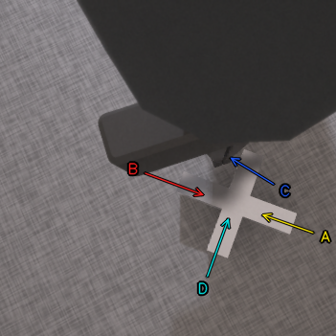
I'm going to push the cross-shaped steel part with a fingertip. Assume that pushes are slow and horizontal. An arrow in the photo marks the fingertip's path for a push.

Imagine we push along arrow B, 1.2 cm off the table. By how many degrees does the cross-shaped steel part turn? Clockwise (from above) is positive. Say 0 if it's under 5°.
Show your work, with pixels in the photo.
The push goes from [145, 173] to [202, 194].
In the photo, it goes mostly right.
The center of mass is at [234, 203].
The push's line passes through the center of mass.
Pushing right, through the center of mass, slides it with almost no turn.
Answer: 0
